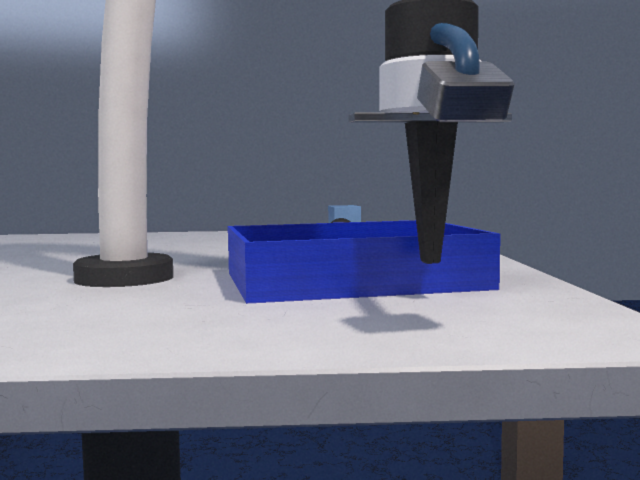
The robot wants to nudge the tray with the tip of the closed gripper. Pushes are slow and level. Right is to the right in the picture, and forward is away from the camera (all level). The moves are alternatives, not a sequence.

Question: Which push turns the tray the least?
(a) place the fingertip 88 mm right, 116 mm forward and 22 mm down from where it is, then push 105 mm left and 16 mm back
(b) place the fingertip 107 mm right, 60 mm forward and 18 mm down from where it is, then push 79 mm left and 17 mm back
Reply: (a)

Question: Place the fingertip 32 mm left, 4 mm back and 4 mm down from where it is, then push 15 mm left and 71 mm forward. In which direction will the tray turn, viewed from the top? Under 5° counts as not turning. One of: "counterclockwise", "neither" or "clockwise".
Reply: neither

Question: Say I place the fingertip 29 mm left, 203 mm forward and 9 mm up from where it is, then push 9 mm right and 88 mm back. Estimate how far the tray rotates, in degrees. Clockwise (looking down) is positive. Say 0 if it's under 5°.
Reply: 17

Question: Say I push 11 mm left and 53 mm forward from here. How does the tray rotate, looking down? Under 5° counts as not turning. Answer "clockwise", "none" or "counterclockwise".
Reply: counterclockwise

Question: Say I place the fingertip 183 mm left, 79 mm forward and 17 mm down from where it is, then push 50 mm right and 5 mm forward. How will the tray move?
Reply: It slides along with almost no turn.

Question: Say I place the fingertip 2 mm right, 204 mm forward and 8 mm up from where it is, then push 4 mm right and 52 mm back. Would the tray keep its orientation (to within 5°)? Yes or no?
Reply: No

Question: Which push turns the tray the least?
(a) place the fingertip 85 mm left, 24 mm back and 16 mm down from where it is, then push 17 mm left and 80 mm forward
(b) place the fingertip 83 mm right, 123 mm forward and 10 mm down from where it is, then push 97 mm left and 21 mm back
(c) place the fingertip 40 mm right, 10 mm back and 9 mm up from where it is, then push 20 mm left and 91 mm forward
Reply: (b)

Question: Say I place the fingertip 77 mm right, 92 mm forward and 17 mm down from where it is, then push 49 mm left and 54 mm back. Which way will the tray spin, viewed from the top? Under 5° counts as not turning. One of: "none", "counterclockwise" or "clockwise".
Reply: clockwise
